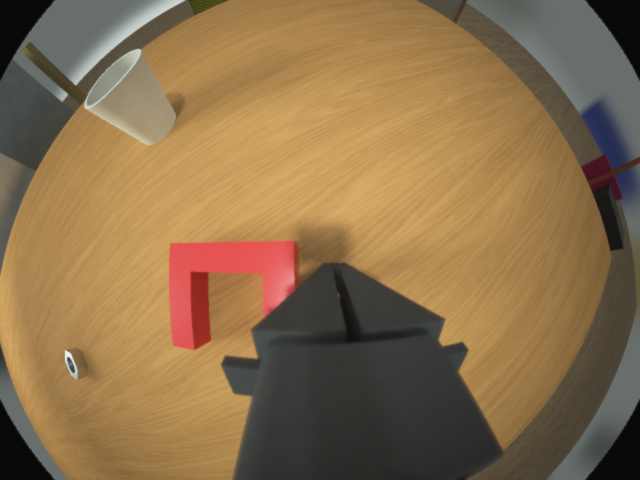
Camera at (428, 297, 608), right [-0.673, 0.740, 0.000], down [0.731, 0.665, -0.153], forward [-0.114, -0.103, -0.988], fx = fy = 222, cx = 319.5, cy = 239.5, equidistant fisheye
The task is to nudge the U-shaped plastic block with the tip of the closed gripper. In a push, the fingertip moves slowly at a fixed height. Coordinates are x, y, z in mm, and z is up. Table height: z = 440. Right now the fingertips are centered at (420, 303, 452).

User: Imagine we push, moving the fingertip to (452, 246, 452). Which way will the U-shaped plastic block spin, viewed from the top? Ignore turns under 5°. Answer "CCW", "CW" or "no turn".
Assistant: CCW
